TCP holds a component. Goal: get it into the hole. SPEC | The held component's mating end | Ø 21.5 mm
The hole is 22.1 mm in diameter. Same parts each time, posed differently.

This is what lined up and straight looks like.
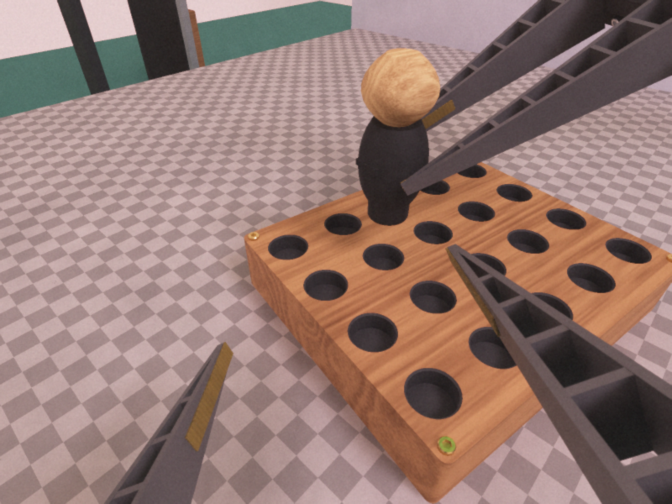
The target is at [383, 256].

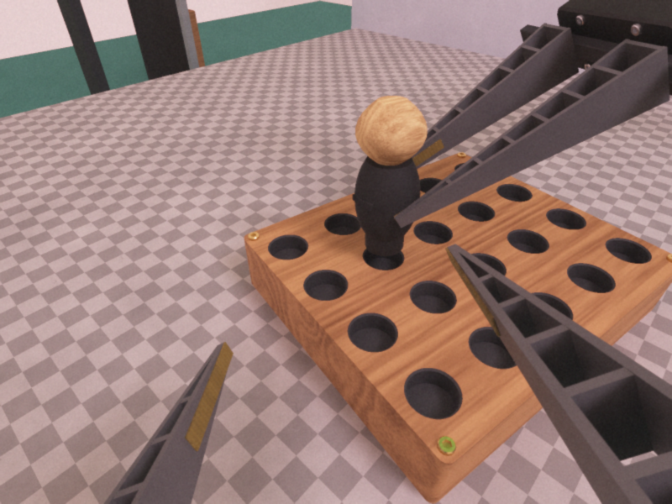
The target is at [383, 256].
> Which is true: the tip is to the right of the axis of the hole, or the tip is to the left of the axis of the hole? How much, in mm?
0 mm
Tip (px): [384, 245]

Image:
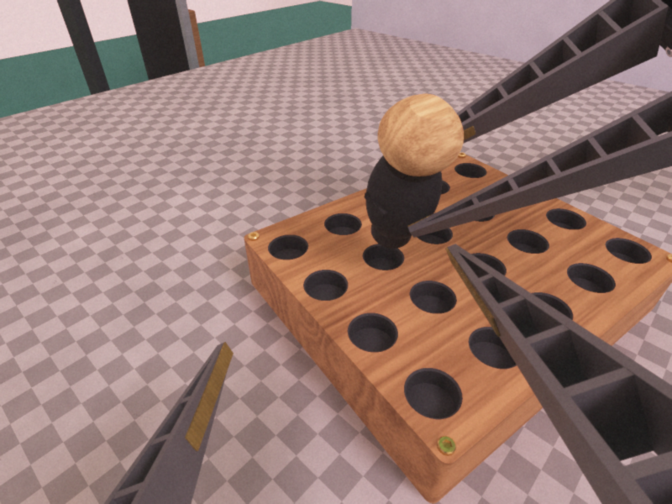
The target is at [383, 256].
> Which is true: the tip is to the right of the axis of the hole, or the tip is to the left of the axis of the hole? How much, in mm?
3 mm right
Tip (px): [390, 232]

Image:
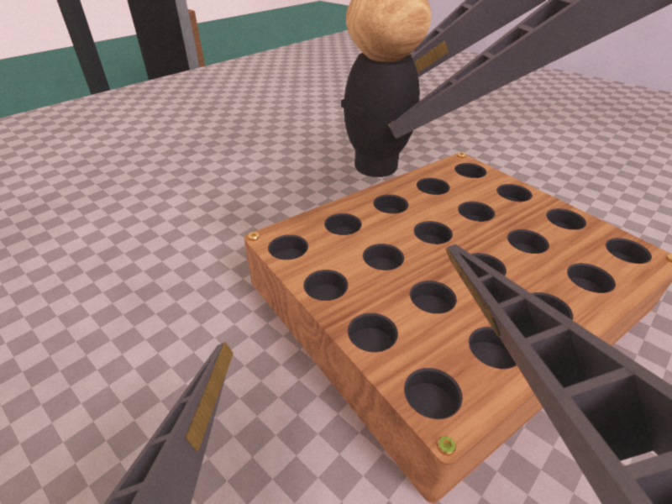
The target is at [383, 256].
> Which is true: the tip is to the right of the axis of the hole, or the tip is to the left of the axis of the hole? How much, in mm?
8 mm left
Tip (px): [375, 167]

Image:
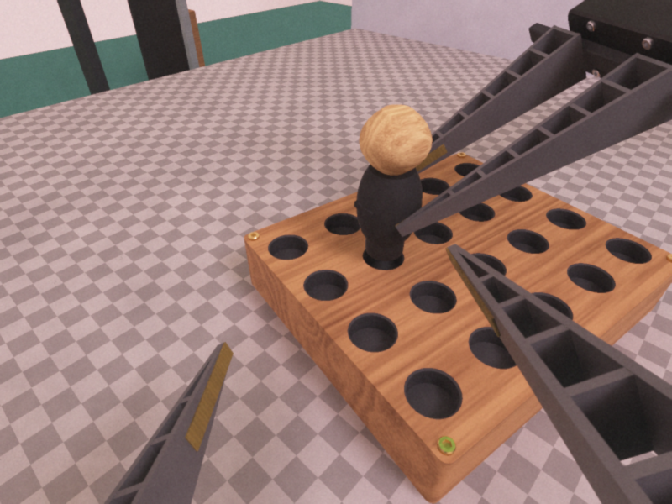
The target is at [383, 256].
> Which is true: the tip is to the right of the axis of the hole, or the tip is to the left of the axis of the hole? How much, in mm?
0 mm
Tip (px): [384, 249]

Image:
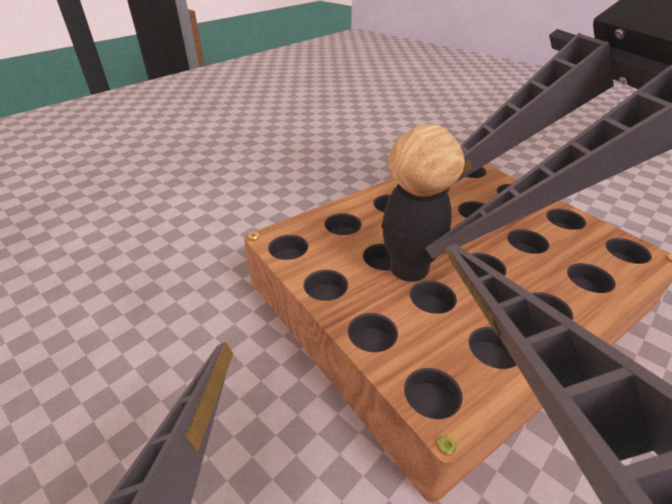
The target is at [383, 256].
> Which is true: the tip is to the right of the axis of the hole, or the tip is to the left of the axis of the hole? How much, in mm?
15 mm right
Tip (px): [409, 269]

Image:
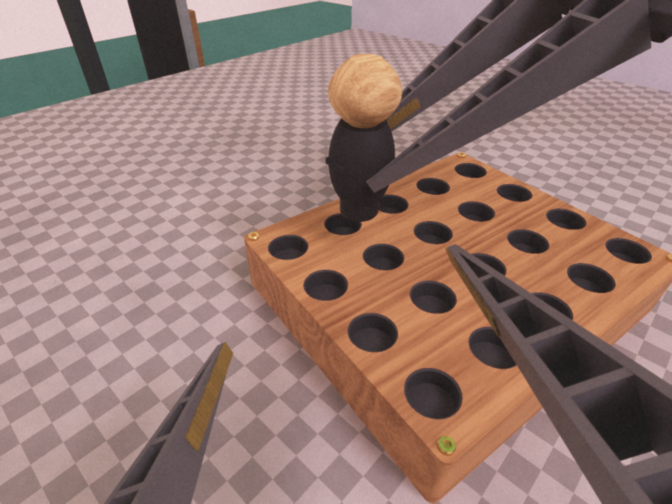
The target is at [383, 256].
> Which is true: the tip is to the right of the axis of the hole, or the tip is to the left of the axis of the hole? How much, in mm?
15 mm left
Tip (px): [359, 211]
